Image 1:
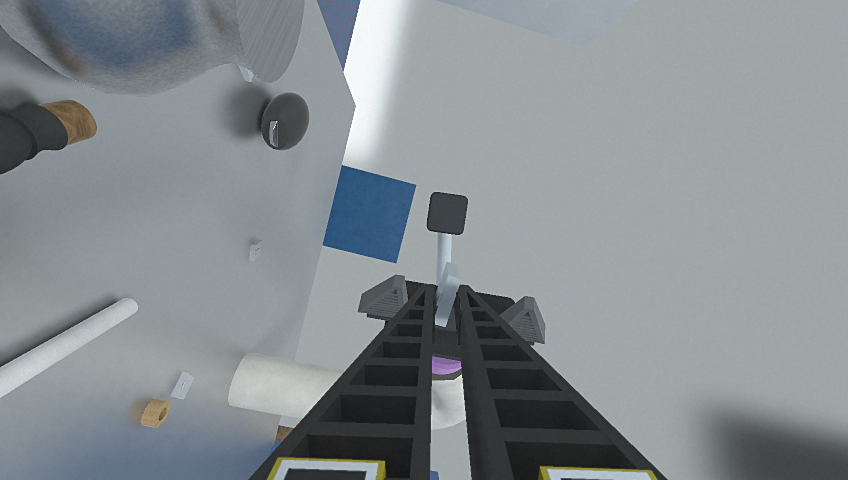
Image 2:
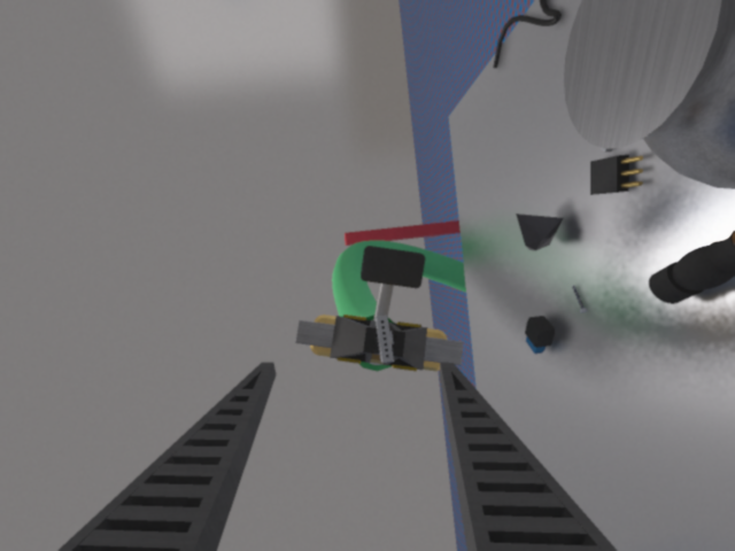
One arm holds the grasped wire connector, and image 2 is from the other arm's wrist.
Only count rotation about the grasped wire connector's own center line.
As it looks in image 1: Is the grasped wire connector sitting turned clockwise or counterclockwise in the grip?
clockwise
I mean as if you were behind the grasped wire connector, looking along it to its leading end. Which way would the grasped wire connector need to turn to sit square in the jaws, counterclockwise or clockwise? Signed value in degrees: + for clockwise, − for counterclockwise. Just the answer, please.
-15
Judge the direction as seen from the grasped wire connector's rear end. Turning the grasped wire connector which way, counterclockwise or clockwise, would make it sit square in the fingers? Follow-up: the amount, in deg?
counterclockwise, 15°
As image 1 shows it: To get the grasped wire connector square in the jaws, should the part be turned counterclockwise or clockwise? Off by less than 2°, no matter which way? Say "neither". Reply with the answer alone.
counterclockwise
